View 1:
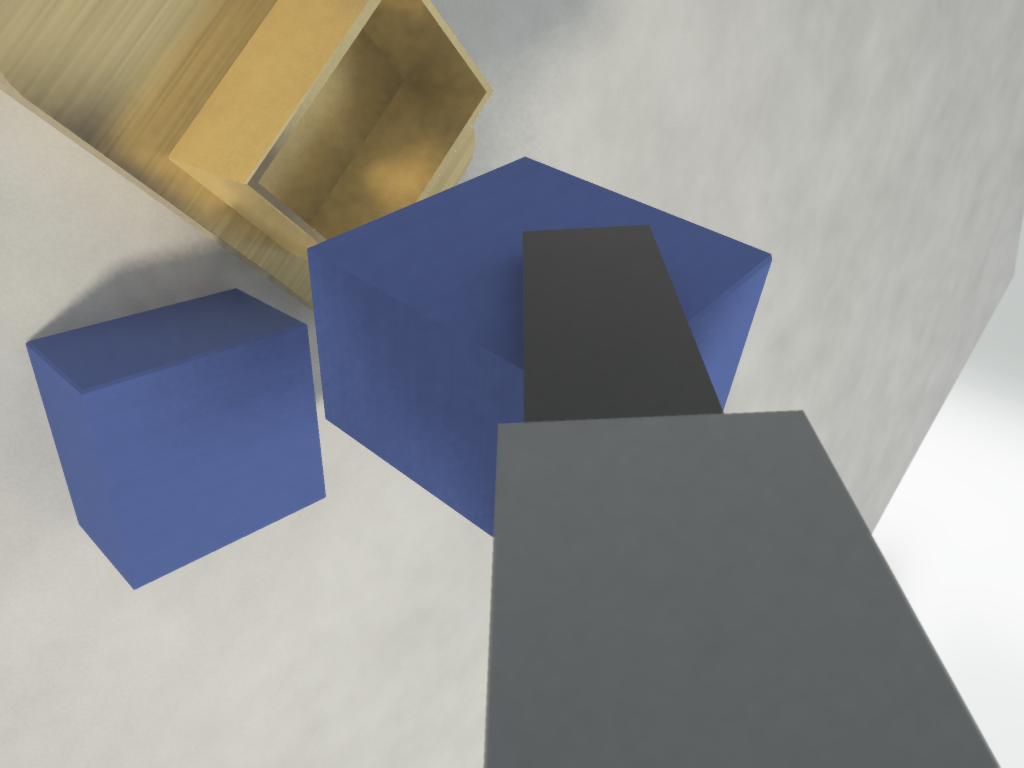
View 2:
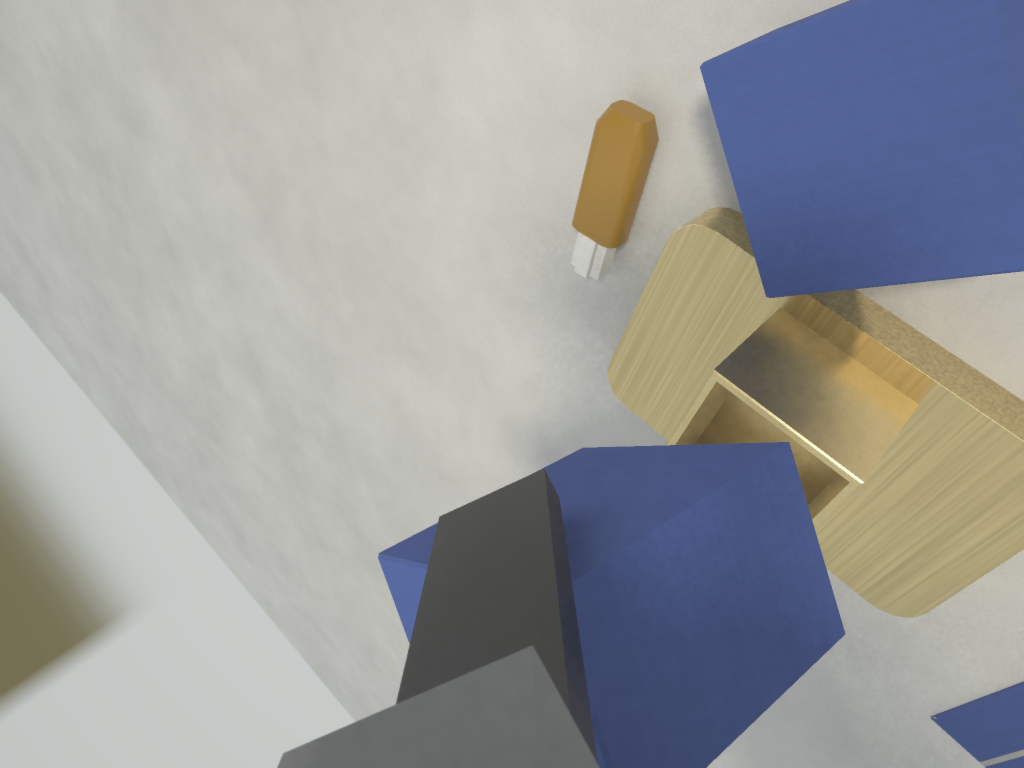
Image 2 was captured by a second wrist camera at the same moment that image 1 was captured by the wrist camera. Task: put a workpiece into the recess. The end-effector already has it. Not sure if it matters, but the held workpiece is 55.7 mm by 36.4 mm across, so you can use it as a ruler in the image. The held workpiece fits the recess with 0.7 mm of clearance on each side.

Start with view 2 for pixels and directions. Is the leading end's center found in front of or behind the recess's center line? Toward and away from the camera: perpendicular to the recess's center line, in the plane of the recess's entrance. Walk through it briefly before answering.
View 2: leading end at (698, 527), recess at (729, 493)
View 1: leading end at (426, 281), recess at (384, 132)
Let g be the gap along the axis, d the offset away from view 2's camera, and s the offset to the right in view 2
s ≈ -0.3 mm
In view 2 it looks 9.4 mm out along the axis: 0.74 g + 0.67 d = 9.4
In view 1 it looks 25.9 mm across the axis (down is positive): -0.85 d - 0.52 s = 25.9
Solving: g = 40.1 mm, d = -30.3 mm
Answer: In front

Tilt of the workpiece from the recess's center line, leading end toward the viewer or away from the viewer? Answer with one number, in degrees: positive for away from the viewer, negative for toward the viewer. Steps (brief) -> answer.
If it were straight, the workpiece would be seen about 51° from end-on
It's seen about 49° from end-on
Its back end leans 51 - 49 = 2° toward the viewer, so its leading end points away from the viewer
Answer: 2

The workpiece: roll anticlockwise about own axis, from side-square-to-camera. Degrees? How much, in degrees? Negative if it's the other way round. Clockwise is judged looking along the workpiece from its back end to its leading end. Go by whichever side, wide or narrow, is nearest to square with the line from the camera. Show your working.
Across its leading end, its midline runs from (673, 447) to (722, 604)
Square to the camera, that would run from (648, 456) to (752, 602)
So it's rolled about 28° clockwise
Answer: -28

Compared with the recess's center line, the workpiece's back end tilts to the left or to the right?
Left

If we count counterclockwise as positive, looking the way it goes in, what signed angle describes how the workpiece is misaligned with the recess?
-38°

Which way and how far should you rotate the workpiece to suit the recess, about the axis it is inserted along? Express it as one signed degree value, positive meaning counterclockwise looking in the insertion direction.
+38°

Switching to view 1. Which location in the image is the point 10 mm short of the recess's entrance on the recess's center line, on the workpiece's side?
(411, 138)

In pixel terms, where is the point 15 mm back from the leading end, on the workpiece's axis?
(483, 311)

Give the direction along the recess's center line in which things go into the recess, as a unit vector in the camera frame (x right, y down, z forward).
[-0.72, -0.33, 0.61]

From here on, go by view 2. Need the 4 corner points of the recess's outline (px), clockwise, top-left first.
(716, 381), (850, 482), (741, 589), (638, 501)

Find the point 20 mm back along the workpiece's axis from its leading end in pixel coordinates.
(632, 572)

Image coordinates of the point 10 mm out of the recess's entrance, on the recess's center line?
(710, 515)

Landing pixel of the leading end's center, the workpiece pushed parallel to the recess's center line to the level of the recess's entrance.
(785, 427)

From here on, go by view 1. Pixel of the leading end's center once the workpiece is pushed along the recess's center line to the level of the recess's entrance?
(313, 237)
